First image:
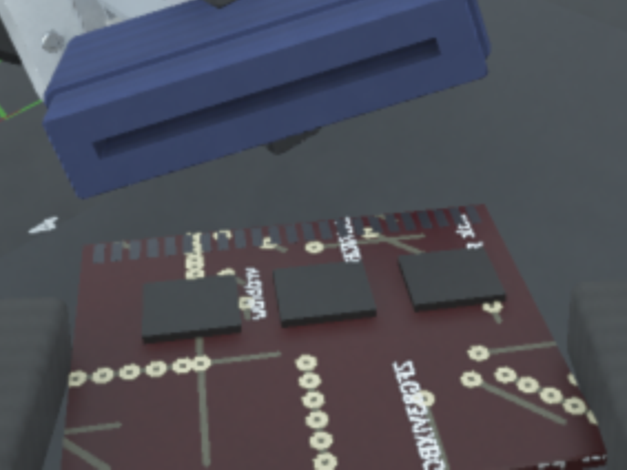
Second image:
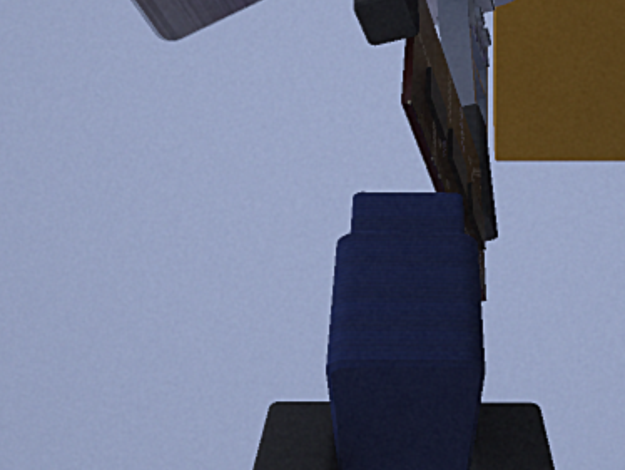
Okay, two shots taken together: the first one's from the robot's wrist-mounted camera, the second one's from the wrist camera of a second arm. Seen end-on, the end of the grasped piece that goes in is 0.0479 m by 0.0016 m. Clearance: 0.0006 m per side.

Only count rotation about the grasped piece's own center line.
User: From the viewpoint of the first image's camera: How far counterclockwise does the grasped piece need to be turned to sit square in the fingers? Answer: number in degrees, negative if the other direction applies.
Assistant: 0
